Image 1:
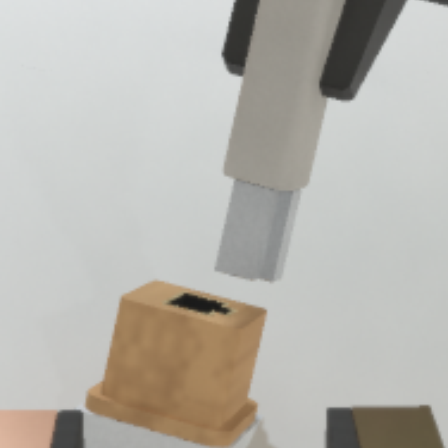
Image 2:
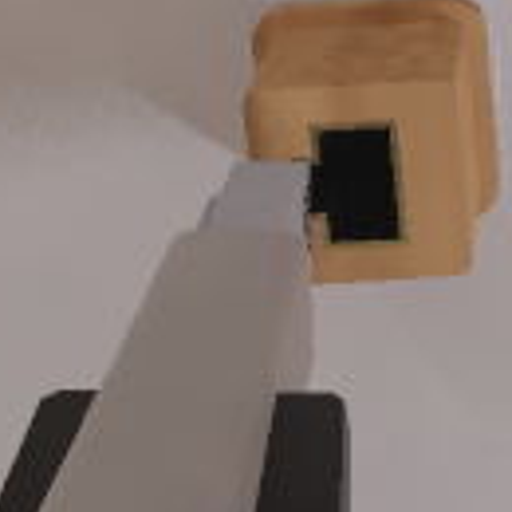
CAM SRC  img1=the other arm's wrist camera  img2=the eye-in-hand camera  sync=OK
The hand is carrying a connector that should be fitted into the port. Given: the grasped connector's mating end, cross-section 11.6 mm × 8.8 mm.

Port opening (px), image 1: (196, 303)
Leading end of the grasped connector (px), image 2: (274, 218)
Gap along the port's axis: 7.1 mm
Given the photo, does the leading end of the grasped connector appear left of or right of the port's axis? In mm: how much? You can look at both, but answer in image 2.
Left, 6.6 mm
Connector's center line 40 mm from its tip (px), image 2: (172, 495)
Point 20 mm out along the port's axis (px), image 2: (330, 292)
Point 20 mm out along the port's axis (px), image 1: (222, 183)
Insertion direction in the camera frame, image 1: [-0.21, 0.97, 0.13]
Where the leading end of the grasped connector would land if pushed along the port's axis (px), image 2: (287, 183)
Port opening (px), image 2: (359, 185)
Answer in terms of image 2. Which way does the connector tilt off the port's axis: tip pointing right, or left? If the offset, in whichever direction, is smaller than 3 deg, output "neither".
neither
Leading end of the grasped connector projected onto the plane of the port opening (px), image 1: (235, 314)
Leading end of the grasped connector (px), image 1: (244, 272)
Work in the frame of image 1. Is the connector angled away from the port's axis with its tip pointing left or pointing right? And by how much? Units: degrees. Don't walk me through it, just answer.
0 deg
